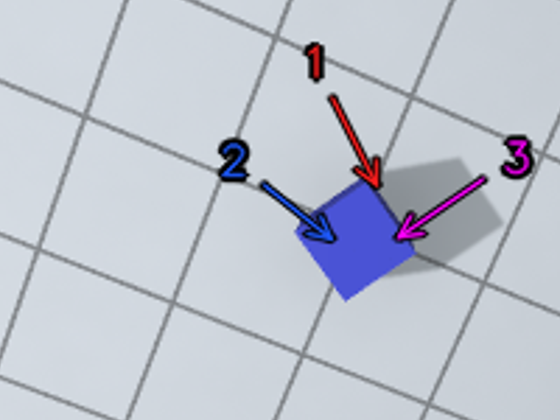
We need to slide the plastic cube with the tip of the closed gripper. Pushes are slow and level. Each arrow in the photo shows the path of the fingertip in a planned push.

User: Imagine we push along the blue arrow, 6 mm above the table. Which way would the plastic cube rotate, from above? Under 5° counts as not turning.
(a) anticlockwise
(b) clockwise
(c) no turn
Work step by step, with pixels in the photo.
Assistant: The push goes from [263, 184] to [331, 238].
In the photo, it goes mostly right.
The center of mass is at [356, 235].
The push's line passes below the center of mass.
Pushing right, below the center of mass, turns it counterclockwise.
Answer: a
